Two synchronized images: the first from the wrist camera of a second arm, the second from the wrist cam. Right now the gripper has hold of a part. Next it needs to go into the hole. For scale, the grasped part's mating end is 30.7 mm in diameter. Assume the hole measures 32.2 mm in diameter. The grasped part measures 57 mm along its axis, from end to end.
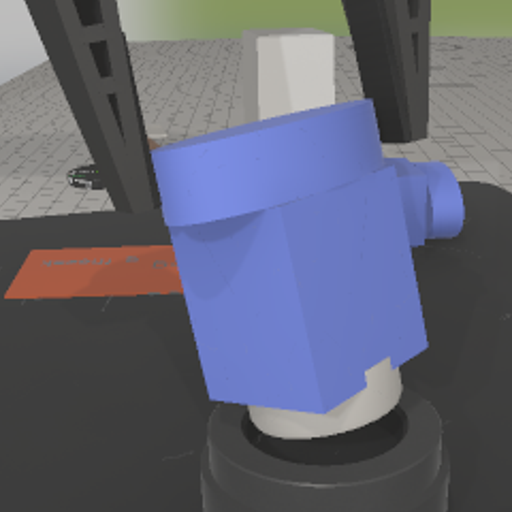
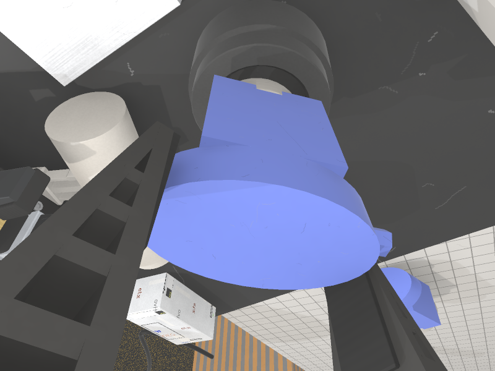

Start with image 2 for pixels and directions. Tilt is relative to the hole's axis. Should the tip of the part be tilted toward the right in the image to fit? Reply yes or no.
yes
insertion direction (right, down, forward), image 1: [0.01, 0.95, 0.30]
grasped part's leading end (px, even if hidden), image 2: (255, 120)
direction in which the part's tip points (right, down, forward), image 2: [0.00, -0.59, 0.81]
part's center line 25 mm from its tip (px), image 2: (257, 160)
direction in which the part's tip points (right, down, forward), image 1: [0.20, 0.96, 0.17]
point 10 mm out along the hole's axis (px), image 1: (324, 378)
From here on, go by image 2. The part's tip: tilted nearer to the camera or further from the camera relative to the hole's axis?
further
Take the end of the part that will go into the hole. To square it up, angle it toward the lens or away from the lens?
Toward the lens
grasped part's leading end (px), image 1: (327, 407)
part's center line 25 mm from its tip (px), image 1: (302, 288)
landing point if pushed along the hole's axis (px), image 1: (327, 426)
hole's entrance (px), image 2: (260, 109)
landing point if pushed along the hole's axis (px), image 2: (255, 112)
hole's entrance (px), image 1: (324, 421)
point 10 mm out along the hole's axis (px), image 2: (260, 128)
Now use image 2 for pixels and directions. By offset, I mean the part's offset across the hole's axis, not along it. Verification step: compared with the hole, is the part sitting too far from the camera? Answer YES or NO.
YES
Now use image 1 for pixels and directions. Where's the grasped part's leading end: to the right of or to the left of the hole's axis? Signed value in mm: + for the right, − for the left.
+0.5
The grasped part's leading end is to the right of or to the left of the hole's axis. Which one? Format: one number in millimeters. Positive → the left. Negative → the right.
-0.5
